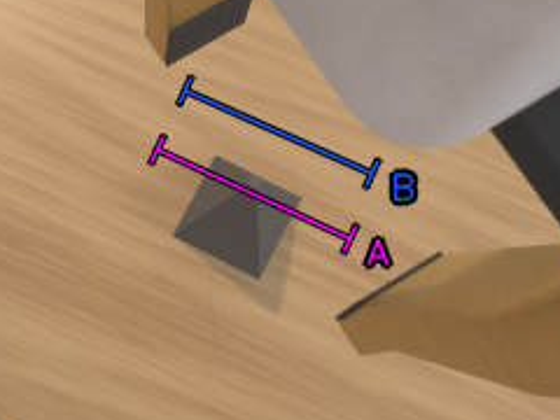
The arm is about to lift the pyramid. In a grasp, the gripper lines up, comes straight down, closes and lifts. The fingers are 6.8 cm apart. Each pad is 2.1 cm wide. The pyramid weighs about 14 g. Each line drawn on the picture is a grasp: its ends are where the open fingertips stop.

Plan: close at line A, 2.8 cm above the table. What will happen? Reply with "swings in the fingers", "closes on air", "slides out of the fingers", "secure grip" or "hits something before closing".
secure grip
